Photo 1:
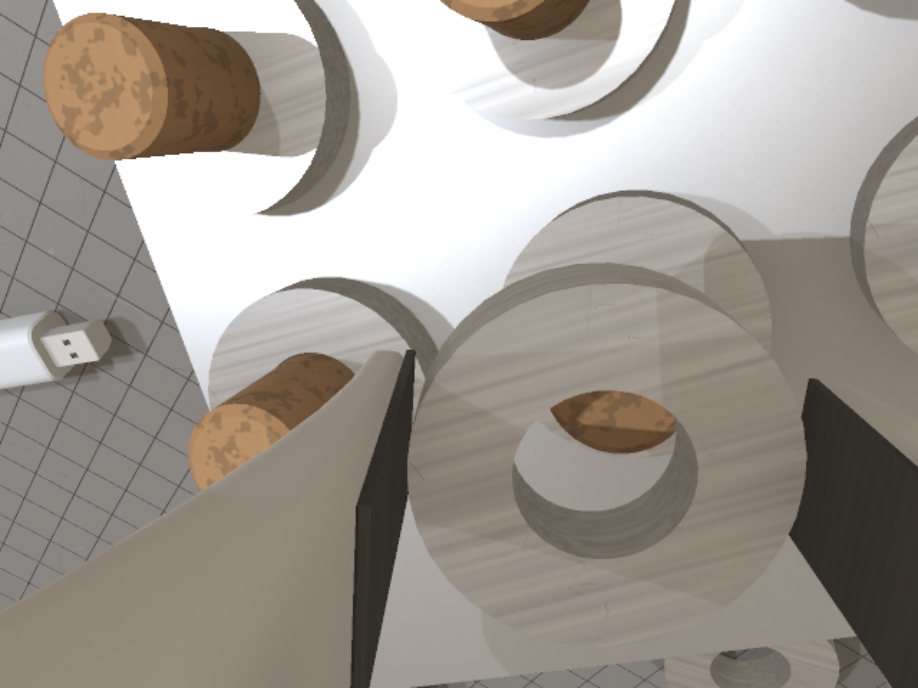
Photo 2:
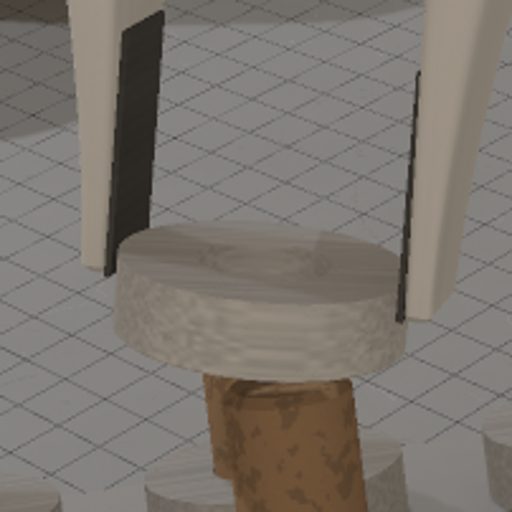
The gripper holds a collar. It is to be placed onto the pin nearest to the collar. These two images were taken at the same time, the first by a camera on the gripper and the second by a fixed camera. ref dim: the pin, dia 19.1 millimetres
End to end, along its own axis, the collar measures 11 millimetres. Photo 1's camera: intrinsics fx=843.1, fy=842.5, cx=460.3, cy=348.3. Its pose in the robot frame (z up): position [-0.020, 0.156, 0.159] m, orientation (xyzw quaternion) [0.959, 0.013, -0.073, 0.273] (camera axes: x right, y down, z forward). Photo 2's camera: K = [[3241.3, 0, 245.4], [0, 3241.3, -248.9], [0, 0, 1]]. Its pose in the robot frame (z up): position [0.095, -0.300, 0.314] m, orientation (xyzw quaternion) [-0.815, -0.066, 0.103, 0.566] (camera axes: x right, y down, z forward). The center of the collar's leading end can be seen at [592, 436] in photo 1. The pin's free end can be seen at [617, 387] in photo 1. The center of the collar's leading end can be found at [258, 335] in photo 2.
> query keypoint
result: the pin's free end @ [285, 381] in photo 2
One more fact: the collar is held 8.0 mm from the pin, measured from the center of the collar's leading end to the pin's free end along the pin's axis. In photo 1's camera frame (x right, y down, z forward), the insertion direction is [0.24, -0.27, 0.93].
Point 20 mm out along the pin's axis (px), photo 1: [604, 447]
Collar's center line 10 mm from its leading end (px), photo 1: [603, 473]
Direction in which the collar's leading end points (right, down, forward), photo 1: [0.03, -0.29, 0.96]
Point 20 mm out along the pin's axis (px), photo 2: [268, 246]
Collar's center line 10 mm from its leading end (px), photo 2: [264, 268]
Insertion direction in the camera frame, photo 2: [0.12, 0.99, 0.06]
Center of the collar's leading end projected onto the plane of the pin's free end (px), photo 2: [265, 390]
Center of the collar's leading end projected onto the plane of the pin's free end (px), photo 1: [598, 413]

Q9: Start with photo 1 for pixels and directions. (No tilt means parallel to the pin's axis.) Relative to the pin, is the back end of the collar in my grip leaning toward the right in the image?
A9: Yes

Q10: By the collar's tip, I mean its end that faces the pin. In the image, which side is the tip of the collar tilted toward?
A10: Left

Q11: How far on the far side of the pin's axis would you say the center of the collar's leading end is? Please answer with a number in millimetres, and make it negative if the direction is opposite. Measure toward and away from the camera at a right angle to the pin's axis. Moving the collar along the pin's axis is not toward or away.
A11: 4.0

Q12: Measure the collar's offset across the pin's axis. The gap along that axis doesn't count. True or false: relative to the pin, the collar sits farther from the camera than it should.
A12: True

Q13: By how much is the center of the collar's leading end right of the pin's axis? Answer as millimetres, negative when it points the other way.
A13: -1.6

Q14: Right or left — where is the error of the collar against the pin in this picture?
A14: Left

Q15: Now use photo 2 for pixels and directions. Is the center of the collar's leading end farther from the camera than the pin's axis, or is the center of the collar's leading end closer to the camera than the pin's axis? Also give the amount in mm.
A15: Closer, 3.1 mm

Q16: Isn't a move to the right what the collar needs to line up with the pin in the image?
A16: Yes

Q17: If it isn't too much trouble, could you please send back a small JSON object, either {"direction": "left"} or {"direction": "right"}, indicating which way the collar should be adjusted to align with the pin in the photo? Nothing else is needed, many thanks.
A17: {"direction": "right"}
